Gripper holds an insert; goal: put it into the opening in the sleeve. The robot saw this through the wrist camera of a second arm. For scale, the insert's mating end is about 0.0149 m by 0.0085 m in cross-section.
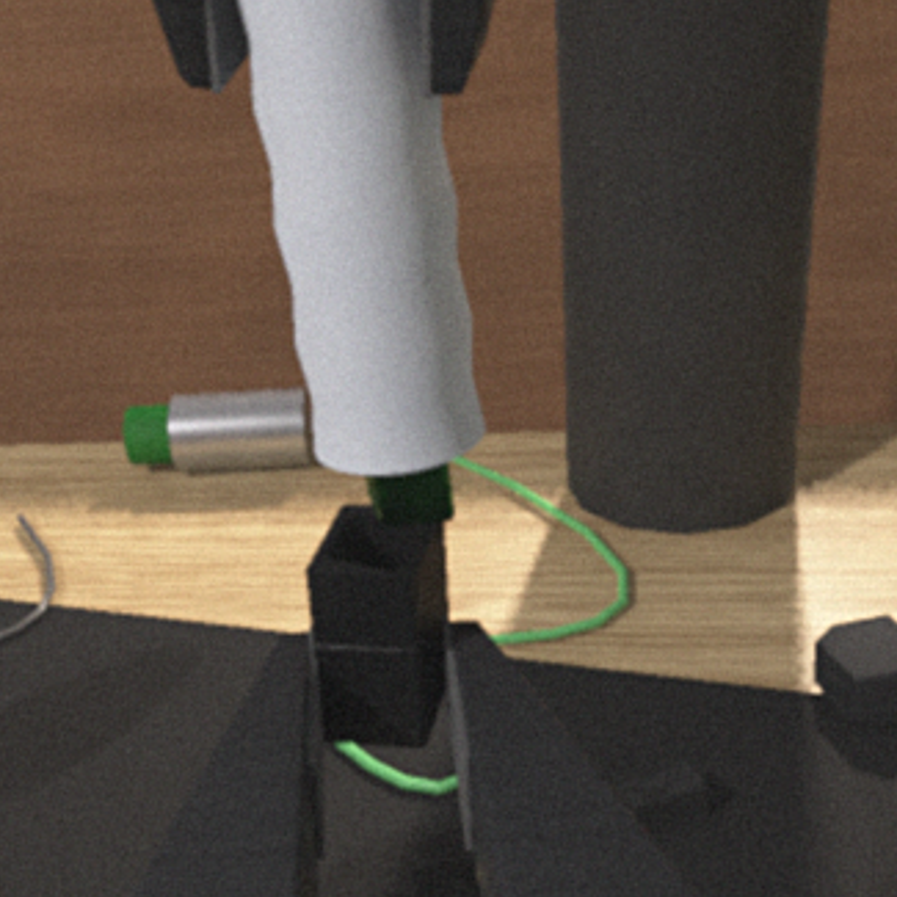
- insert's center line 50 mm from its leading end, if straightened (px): (382, 70)
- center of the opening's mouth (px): (377, 538)
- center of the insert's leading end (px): (409, 505)
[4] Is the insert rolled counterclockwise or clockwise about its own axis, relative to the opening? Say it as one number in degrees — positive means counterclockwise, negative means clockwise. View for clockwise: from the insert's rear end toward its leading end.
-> 23
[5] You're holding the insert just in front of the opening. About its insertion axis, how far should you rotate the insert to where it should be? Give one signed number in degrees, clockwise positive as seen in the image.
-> +23°
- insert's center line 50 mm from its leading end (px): (344, 74)
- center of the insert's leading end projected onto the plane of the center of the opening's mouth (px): (411, 541)
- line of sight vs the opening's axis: 65°
